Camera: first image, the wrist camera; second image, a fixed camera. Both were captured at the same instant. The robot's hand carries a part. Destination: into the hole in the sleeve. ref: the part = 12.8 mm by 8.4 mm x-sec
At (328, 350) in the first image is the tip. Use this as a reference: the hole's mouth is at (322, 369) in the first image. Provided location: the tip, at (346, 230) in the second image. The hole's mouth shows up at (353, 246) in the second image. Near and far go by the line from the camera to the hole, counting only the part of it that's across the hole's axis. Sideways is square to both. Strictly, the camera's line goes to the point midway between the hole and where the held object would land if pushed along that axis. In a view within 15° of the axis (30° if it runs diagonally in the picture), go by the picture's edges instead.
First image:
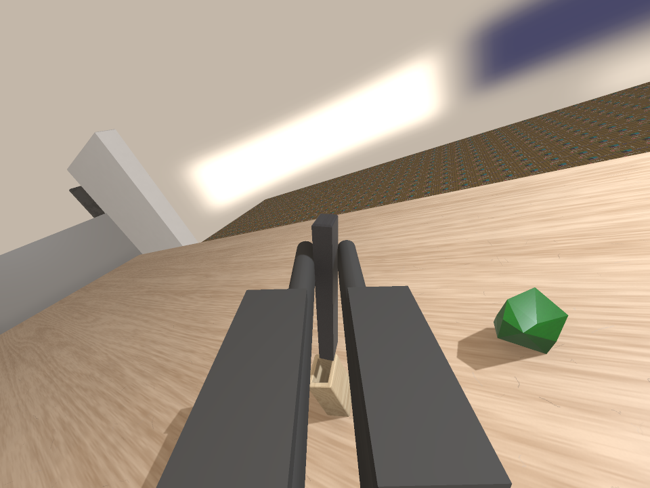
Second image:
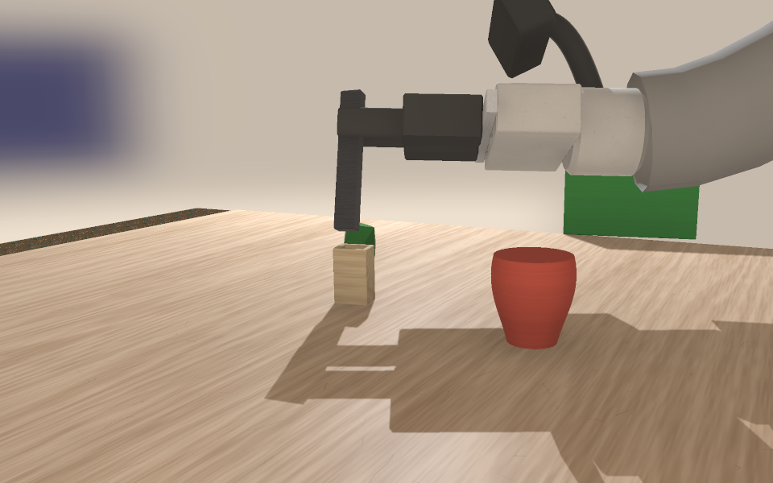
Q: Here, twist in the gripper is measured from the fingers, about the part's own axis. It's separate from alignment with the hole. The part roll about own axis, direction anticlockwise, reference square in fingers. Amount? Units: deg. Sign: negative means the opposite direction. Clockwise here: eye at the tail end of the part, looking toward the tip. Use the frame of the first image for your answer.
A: -14
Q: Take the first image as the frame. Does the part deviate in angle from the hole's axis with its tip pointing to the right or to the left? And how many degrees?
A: left, 17°
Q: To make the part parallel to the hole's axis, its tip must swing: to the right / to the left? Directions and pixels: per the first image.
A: right
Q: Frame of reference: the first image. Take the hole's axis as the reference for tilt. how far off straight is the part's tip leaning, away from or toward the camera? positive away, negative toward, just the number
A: +11°
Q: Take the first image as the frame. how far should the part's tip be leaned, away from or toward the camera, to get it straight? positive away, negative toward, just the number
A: -11°
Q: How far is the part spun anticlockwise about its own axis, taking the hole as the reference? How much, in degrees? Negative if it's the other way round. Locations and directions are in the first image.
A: 0
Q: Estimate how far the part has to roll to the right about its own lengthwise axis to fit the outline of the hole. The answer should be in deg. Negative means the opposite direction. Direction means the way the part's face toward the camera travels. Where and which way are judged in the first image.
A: 0
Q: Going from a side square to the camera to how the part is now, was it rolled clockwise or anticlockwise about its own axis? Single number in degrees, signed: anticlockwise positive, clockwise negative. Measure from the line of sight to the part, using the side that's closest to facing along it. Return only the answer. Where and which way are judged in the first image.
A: -14
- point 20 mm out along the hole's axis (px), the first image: (308, 348)
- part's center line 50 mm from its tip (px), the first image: (327, 284)
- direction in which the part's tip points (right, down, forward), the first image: [0.03, 0.88, 0.48]
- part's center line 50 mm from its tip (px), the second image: (350, 147)
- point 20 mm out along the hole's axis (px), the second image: (352, 211)
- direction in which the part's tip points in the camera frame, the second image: [-0.04, 0.99, -0.16]
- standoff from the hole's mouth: 0.82 cm
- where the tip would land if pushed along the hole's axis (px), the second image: (346, 244)
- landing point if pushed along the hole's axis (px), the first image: (333, 358)
